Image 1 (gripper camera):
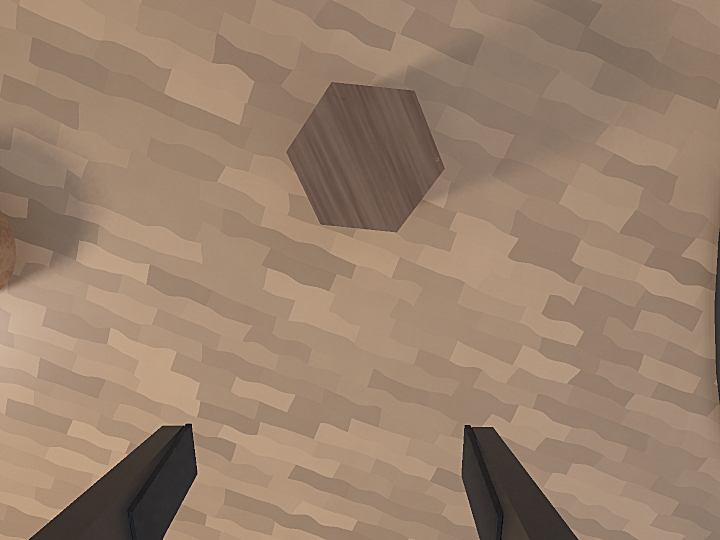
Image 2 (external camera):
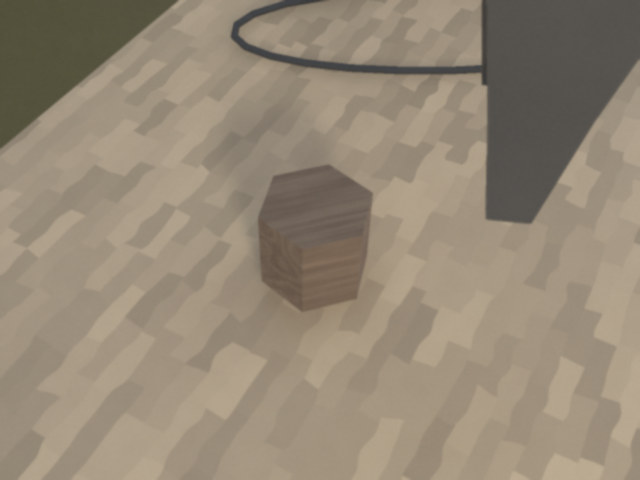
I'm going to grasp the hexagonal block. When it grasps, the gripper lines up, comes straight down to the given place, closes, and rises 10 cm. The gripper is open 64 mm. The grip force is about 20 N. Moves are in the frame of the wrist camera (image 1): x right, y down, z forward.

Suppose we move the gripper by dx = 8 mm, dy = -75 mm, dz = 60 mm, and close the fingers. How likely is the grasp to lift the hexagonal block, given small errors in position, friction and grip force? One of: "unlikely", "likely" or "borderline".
likely

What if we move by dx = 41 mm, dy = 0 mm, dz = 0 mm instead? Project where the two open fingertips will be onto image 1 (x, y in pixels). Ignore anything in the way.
(364, 448) and (633, 450)

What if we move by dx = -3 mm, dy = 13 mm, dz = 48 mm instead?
(238, 428) and (421, 429)

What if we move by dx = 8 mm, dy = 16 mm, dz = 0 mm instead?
(229, 515) and (497, 517)

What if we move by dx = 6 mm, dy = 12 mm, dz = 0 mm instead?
(218, 499) and (485, 502)
